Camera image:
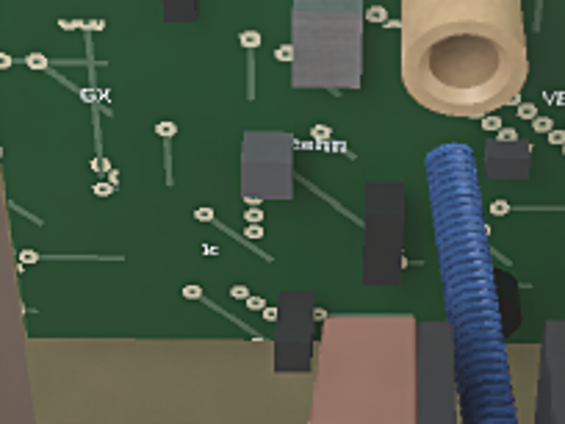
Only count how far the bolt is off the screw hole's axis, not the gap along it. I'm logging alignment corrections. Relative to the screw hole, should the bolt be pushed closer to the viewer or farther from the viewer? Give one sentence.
It should be pushed closer to the viewer.
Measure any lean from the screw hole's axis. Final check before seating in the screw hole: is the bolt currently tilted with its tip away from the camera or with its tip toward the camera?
It is tilted with its tip 12° toward the camera.
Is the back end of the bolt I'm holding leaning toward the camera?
No.
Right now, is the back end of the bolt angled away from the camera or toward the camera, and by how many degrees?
Away from the camera, 12 degrees
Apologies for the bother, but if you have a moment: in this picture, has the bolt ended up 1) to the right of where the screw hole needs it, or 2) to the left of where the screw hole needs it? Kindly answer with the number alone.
2
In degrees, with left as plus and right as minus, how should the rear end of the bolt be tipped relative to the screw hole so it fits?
+5°
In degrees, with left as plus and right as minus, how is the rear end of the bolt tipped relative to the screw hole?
-5°
